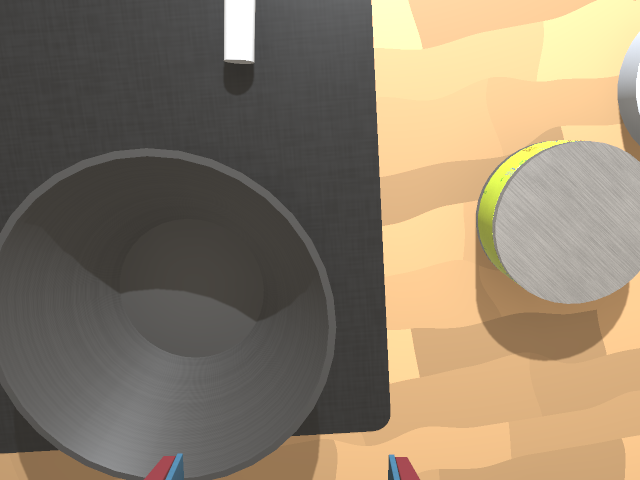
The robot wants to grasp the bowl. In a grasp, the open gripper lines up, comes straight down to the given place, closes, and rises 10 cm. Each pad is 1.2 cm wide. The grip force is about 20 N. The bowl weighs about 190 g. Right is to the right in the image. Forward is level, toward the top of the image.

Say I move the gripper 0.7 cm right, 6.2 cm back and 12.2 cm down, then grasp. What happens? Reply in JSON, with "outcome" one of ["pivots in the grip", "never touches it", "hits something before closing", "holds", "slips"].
{"outcome": "hits something before closing"}

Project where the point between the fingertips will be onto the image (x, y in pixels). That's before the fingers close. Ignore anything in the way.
(316, 431)

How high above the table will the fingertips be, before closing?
4.7 cm

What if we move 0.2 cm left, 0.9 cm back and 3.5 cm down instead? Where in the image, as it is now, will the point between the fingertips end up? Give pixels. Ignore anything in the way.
(287, 433)

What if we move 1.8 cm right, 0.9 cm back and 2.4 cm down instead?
(346, 451)
